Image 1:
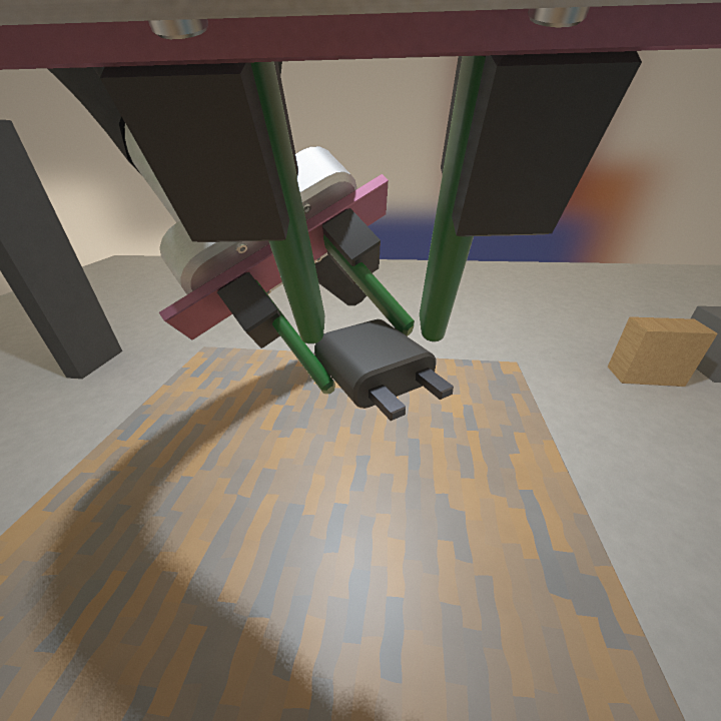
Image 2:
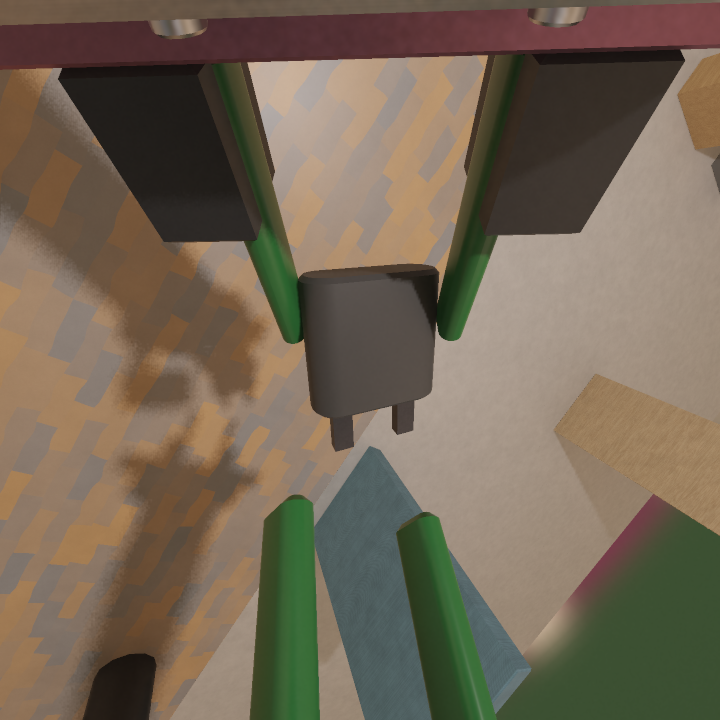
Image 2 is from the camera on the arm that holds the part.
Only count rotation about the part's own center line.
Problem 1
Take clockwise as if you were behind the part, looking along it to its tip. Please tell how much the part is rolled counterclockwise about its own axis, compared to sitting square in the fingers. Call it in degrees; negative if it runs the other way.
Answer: 23
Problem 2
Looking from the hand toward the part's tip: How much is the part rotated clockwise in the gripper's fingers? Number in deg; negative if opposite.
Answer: -23
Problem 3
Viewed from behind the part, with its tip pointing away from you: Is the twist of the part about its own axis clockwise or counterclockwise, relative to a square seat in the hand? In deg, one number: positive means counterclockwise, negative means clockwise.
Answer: 23
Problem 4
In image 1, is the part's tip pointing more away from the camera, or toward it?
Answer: toward
